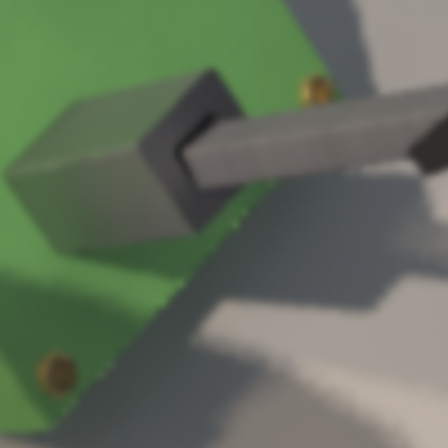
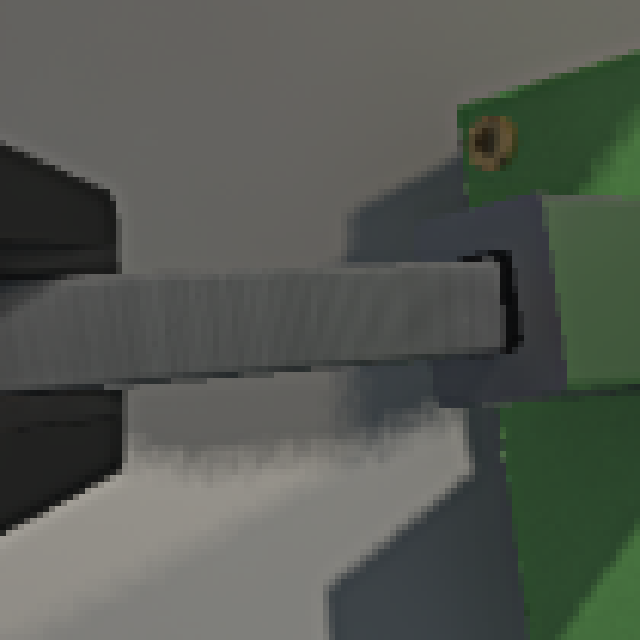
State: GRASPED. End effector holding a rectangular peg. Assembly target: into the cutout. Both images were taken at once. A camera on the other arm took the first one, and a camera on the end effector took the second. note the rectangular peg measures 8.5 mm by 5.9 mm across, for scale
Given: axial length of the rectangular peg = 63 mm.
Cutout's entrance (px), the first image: (205,150)
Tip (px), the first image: (211,155)
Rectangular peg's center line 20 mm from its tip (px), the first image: (320,138)
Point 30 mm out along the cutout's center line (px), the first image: (364,117)
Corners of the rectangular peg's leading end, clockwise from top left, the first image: (182,152), (222,120), (241,159), (201,191)
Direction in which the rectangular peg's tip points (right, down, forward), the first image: [-0.56, 0.03, 0.83]
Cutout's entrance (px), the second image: (487,304)
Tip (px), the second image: (476,307)
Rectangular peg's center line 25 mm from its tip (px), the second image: (278,320)
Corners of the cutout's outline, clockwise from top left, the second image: (452,260), (510,246), (524,349), (465,360)
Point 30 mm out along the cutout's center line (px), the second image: (256,310)
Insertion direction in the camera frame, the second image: [0.72, -0.04, 0.69]
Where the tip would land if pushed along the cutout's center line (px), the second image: (478,307)
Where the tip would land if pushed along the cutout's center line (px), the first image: (210,156)
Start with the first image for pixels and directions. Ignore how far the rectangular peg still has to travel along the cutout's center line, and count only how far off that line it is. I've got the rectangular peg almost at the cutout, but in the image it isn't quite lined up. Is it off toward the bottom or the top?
bottom
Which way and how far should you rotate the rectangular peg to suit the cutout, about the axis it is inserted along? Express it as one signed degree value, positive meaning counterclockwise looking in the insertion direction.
+7°
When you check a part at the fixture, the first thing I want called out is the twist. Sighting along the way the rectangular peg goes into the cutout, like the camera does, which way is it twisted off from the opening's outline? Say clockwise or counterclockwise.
clockwise
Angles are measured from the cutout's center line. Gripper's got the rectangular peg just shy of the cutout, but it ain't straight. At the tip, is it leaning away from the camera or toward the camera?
Toward
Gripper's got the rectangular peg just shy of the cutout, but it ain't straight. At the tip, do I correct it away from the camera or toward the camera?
Away
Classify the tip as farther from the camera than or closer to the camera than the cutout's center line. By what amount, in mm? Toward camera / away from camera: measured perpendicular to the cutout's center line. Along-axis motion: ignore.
0.7 mm farther
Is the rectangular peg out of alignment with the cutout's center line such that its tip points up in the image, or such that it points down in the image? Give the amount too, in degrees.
2° up
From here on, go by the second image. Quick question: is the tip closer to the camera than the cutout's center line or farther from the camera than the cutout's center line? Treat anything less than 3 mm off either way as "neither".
neither
